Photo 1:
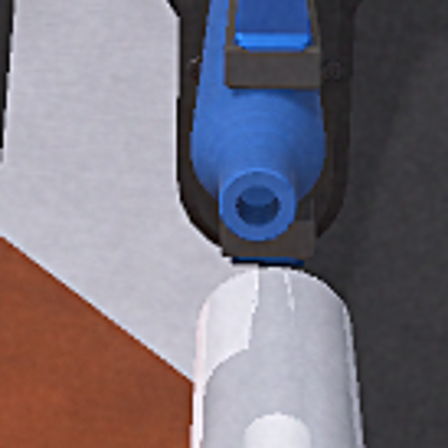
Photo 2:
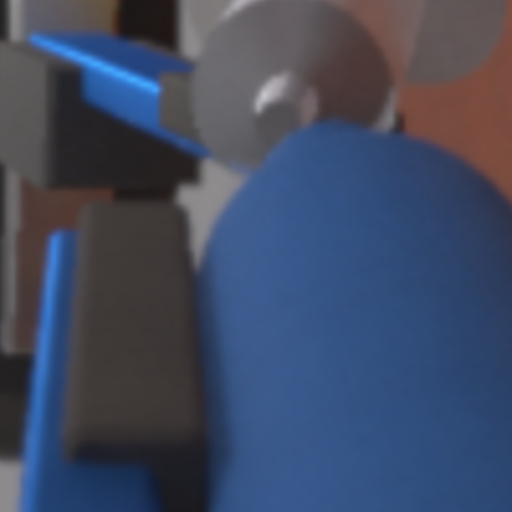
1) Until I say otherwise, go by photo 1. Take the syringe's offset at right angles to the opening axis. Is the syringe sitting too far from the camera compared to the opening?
No
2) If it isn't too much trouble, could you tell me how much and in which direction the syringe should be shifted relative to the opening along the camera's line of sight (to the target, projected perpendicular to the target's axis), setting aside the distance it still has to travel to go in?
1.9 mm away from the camera
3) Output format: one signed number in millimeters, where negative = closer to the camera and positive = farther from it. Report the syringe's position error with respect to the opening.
-1.9
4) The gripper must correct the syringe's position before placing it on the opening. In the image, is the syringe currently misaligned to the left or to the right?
To the right
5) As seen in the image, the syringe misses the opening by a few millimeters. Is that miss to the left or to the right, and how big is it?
To the right, 1.8 mm
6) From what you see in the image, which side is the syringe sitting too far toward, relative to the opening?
The right
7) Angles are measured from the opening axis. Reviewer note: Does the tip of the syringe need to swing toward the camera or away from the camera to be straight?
The tip needs to swing 10° away from the camera.
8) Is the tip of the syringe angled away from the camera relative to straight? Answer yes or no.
no
